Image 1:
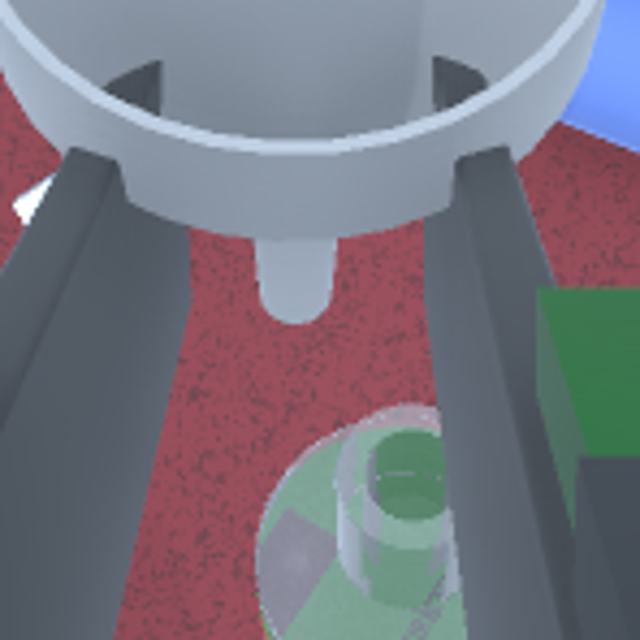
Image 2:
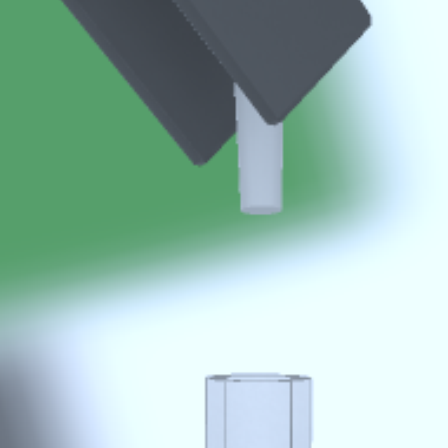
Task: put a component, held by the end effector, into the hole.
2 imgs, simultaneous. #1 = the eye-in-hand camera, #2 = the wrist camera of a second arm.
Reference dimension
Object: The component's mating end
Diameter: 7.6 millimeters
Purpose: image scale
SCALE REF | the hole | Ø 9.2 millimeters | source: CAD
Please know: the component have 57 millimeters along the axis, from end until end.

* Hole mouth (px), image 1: [412, 475]
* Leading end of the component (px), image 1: [295, 291]
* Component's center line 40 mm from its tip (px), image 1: [294, 31]
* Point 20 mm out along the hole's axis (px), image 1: [420, 389]
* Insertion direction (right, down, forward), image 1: [0.01, 0.51, 0.86]
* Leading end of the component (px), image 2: [261, 210]
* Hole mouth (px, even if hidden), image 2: [258, 378]
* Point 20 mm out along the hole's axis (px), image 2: [258, 229]
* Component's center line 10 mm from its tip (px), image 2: [260, 140]
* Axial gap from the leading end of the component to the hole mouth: 25.6 mm
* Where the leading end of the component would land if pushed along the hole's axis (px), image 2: [260, 384]
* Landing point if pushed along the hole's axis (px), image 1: [302, 411]

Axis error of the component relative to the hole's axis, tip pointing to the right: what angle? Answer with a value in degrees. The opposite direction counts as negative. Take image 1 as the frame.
-1

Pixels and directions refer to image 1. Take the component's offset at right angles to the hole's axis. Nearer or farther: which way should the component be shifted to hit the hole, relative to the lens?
Nearer

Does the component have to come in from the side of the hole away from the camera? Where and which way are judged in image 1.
Yes

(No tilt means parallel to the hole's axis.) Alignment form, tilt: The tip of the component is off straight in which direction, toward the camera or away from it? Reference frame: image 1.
The tip is off straight by 2° away from the camera.
